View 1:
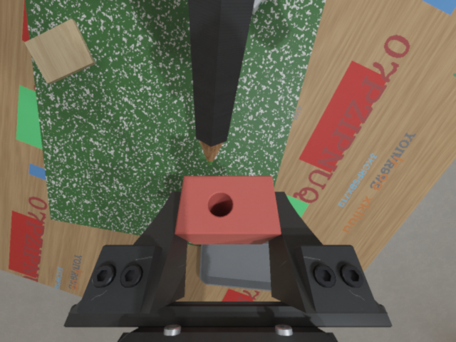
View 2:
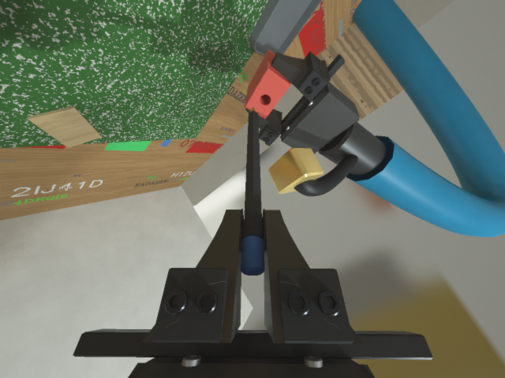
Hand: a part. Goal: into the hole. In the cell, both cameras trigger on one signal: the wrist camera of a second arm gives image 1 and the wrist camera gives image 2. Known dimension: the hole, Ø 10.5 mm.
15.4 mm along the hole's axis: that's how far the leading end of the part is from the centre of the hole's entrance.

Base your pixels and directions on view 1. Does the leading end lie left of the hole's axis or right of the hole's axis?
Left
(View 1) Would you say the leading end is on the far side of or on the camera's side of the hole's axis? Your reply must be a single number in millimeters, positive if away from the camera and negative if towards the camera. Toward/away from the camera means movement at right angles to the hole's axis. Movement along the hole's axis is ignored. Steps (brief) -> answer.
View 1: leading end at (209, 164), hole at (220, 203)
View 2: leading end at (253, 107), hole at (265, 100)
Let g be the gap along the axis, d the offset away from view 1's camera, and s the offset to the right in view 1
s ≈ -1.5 mm
In view 1 it looks 14.5 mm out along the axis: 0.32 g + 0.95 d + 0.03 s = 14.5
In view 2 it looks 6.0 mm out along the axis: 0.49 g - 0.29 d - 0.82 s = 6.0
Solving: g = 15.7 mm, d = 10.0 mm
=> 10.0
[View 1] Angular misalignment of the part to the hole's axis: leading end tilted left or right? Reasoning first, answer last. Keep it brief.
Leading end at (209, 164)
30 mm back along its center line: (215, 84)
If it were straight, that would be at (194, 82)
The difference has a component of 20.2 px right
At about 5.04 px/mm, that's 20.2 / 5.04 = 4.0 mm
Its back end leans asin(4.0 / 30) = 8° that way, so its leading end points left
=> Left
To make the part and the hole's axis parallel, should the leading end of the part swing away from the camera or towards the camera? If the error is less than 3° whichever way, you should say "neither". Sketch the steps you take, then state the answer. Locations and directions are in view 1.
Leading end at (209, 164)
30 mm back along its center line: (215, 84)
If it were straight, that would be at (194, 82)
The difference has a component of 2.4 px towards the camera
At about 2.96 px/mm, that's 2.4 / 2.96 = 0.8 mm
Its back end leans asin(0.8 / 30) = 2° that way, so its leading end points away from the camera
=> neither
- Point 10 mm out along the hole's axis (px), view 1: (219, 195)
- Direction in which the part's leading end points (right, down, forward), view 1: [-0.14, 0.50, 0.86]
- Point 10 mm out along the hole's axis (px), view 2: (264, 106)
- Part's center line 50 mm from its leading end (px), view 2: (253, 139)
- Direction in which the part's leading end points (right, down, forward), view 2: [0.01, -0.77, 0.64]
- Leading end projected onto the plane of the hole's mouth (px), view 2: (254, 97)
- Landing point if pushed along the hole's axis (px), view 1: (213, 182)
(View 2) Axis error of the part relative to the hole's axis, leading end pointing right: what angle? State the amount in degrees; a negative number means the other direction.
-4
